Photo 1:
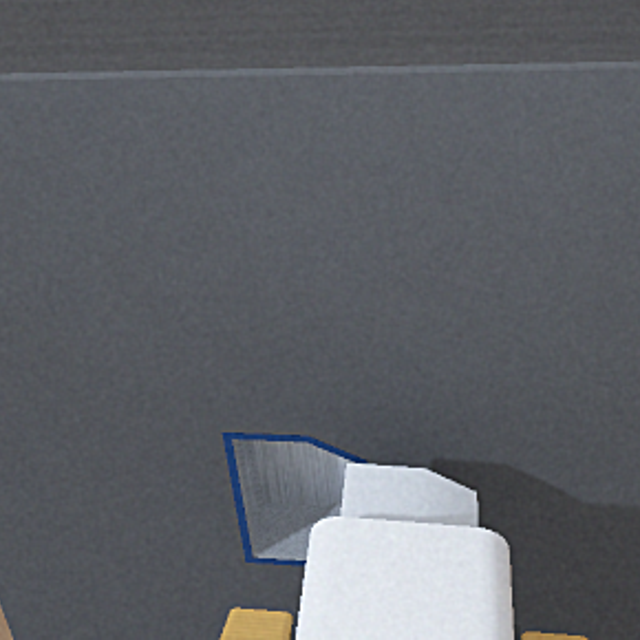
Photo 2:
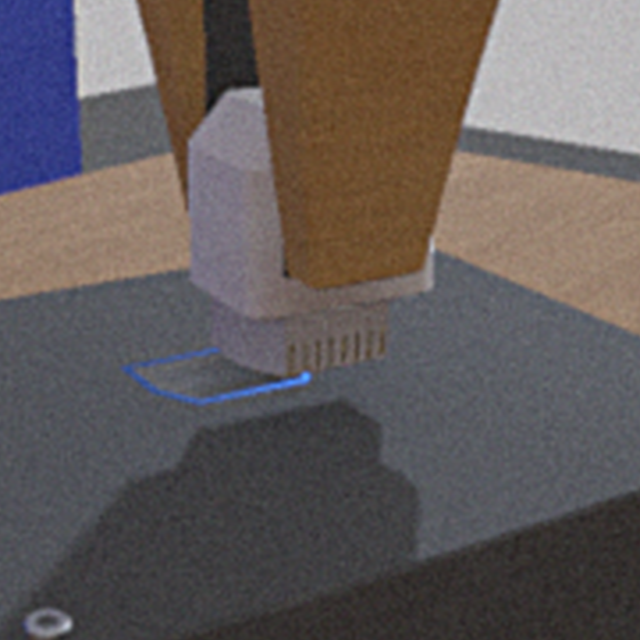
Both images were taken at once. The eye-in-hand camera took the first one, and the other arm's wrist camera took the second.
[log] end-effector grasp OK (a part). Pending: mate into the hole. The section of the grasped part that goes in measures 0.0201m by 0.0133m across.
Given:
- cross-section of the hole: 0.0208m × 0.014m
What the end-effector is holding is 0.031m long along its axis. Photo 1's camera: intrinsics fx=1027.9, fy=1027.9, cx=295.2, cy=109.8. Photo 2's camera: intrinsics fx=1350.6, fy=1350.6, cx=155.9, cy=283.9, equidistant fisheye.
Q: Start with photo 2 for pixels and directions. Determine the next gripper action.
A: Twist the part 2.4° anticlockwise, as seen from its tail end. Move the part 10.5 mm to the left and 9.1 mm further from the camera. Then push it straight in.

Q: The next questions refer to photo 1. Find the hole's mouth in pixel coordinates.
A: (301, 503)

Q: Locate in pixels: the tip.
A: (411, 529)

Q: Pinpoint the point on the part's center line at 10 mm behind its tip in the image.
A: (407, 616)

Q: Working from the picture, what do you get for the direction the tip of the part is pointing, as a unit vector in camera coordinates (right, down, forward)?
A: [0.13, -0.51, 0.85]

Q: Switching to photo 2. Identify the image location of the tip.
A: (309, 350)

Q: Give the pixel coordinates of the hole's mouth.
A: (226, 371)

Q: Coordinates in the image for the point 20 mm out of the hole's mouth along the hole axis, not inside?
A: (224, 222)

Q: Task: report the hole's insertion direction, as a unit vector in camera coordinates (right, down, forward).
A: [0.03, 0.95, 0.31]

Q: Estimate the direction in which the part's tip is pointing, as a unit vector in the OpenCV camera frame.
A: [0.03, 0.95, 0.31]

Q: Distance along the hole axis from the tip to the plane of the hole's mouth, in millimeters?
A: 6.4 mm

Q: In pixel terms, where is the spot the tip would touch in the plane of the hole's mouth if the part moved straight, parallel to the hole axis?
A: (309, 398)

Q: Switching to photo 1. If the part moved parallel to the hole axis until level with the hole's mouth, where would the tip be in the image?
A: (413, 481)
